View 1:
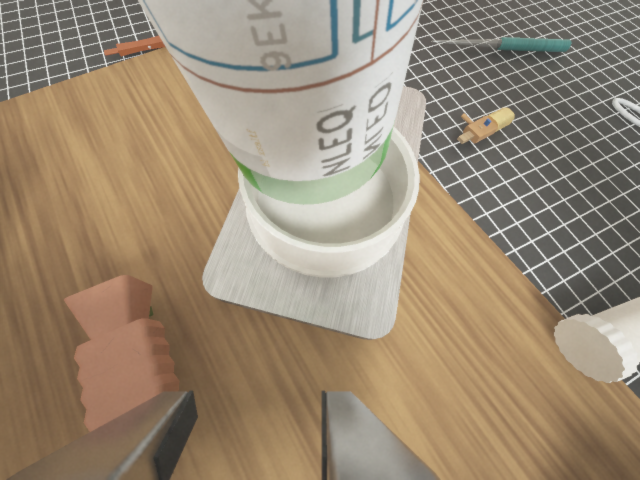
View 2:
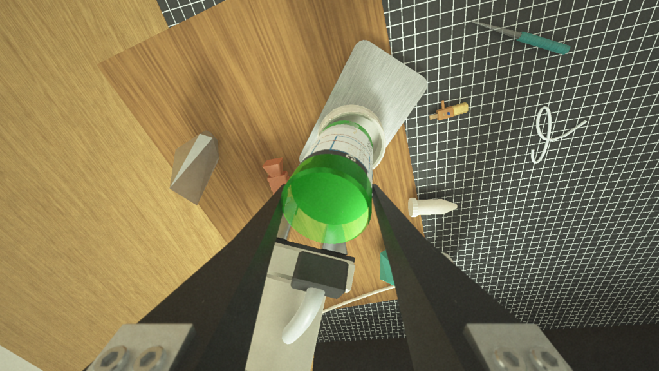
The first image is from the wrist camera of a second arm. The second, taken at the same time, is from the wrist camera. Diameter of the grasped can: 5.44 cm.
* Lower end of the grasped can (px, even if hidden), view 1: (311, 138)
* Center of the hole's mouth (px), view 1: (329, 167)
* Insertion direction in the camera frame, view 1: [-0.04, 0.38, 0.92]
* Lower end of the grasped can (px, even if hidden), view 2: (344, 147)
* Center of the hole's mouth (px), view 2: (351, 147)
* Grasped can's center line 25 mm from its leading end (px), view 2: (341, 157)
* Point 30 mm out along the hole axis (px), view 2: (352, 157)
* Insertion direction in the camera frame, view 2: [0.05, -0.49, 0.87]
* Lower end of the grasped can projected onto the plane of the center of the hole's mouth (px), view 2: (344, 143)
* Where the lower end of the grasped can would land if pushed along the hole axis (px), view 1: (310, 162)
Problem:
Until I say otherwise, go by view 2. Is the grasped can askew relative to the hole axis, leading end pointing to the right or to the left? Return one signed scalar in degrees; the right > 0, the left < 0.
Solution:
7
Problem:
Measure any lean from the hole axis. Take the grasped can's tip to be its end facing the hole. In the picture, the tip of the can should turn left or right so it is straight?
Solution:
left
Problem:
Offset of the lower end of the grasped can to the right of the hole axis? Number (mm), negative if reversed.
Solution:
-6.4
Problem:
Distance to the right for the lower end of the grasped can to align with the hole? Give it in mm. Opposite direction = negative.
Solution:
6.4
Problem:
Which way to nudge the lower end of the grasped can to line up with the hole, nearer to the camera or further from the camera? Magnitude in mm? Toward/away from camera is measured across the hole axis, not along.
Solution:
4.4 mm further
